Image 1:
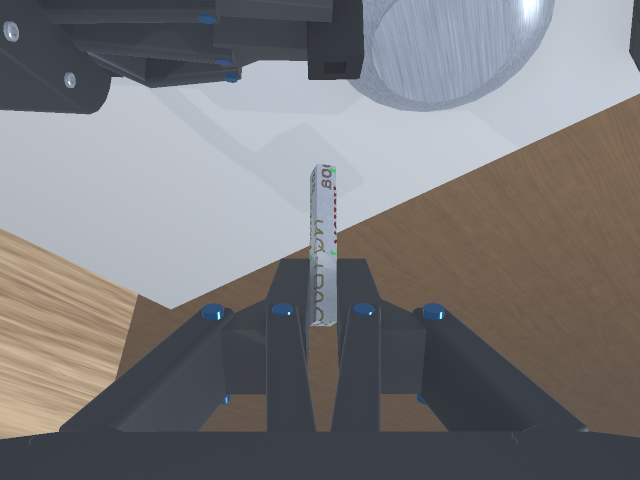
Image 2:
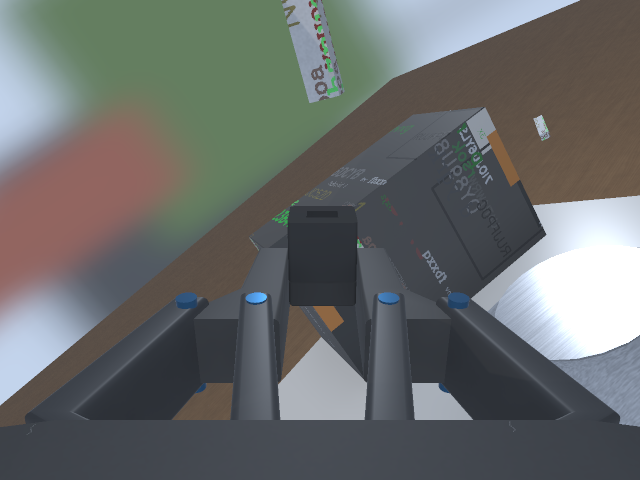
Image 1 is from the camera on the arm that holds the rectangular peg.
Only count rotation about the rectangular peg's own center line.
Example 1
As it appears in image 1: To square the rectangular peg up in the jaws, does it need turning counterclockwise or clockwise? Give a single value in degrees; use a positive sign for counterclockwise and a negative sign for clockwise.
16
